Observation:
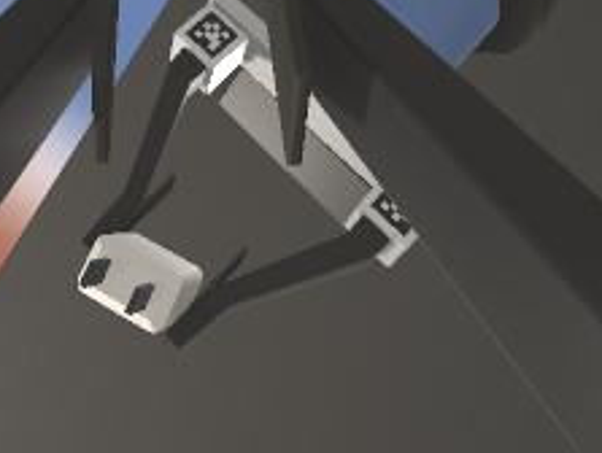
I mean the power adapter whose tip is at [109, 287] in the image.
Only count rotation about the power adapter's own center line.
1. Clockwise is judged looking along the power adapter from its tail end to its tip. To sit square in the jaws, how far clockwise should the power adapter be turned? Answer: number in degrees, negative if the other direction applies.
-18
